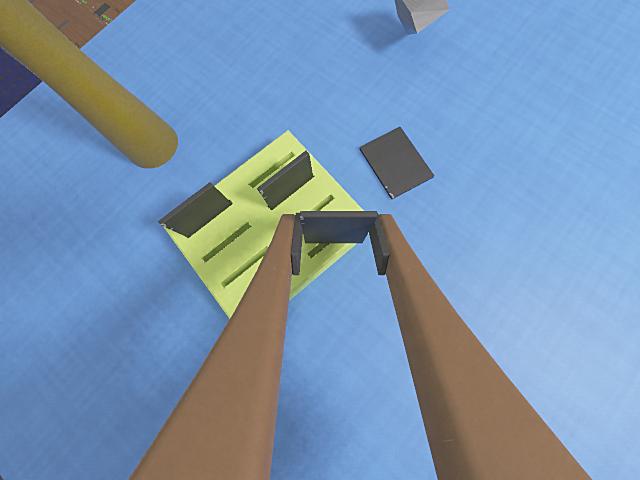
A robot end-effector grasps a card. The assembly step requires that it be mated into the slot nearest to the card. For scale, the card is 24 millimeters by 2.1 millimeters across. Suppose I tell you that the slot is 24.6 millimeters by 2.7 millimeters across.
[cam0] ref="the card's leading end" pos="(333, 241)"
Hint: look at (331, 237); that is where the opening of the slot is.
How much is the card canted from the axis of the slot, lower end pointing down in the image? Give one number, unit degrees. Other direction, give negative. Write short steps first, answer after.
Lower end at (333, 241)
30 mm back along its center line: (338, 216)
If it were straight, that would be at (333, 219)
The difference has a component of 3.7 px up in the image
At about 3.03 px/mm, that's 3.7 / 3.03 = 1.2 mm
Its rear end leans asin(1.2 / 30) = 2° that way, so its lower end points down in the image
=> 2

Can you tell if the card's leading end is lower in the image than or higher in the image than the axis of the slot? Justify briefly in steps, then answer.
Lower end at (333, 241), slot at (331, 237)
Gap along the axis ≈ 0.8 mm
Pushed straight in, it lands at (333, 241)
Its miss has a component of 4.3 px down in the image
Scale that way ≈ 2.3 px/mm
Offset = 4.3 / 2.3 = 1.9 mm
=> lower

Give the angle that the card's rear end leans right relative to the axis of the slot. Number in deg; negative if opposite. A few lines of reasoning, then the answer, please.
Lower end at (333, 241)
30 mm back along its center line: (338, 216)
If it were straight, that would be at (333, 219)
The difference has a component of 4.9 px right
At about 3.18 px/mm, that's 4.9 / 3.18 = 1.5 mm
Its rear end leans asin(1.5 / 30) = 3° that way, so its lower end points left
=> 3

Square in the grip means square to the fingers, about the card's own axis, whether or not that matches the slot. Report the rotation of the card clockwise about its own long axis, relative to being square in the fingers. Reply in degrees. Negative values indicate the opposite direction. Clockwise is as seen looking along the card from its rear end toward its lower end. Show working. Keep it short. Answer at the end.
Across its lower end, its midline runs from (305, 241) to (362, 241)
Square in the fingers, that would run from (305, 241) to (362, 241)
So it's rolled about 0°
=> 0

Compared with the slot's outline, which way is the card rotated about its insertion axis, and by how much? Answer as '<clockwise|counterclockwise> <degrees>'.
clockwise 40
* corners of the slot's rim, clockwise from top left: (307, 253), (351, 216), (355, 221), (311, 258)
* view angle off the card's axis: 15°
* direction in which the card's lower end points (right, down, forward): [0.00, 0.27, 0.96]
